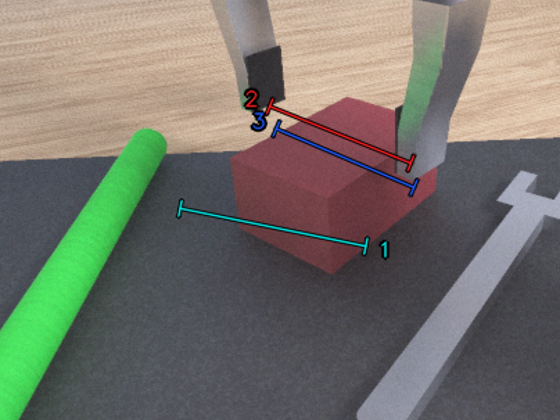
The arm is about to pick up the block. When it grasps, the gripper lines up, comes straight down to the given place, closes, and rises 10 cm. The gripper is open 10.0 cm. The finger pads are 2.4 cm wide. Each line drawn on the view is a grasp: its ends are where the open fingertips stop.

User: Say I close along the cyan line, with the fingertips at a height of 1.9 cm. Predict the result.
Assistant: It slips out as the fingers close.
